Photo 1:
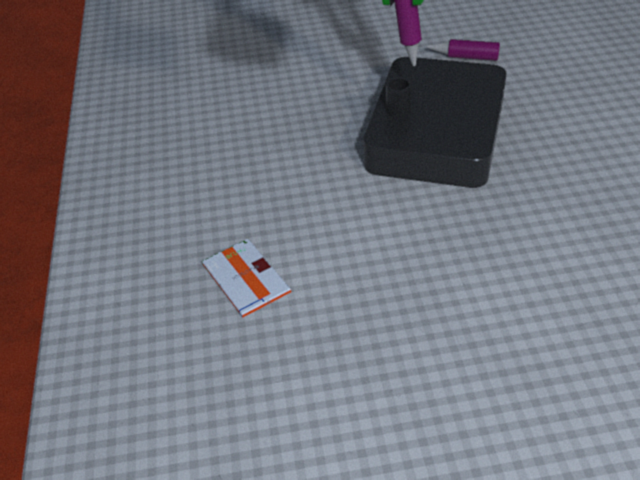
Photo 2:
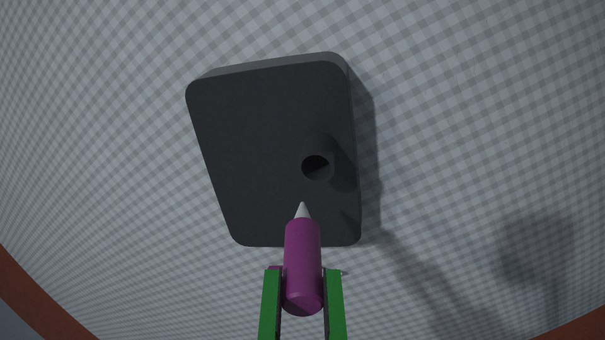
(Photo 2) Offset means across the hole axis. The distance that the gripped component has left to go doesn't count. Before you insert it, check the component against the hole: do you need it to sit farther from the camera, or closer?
Closer
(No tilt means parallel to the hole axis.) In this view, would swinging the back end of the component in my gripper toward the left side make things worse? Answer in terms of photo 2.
No
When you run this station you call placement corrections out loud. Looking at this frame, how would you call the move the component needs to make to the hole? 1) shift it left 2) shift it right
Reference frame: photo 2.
2
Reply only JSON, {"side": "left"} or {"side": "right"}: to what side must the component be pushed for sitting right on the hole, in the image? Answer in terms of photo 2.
{"side": "right"}
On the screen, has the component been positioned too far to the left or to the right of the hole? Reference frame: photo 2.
It has been positioned too far to the left.
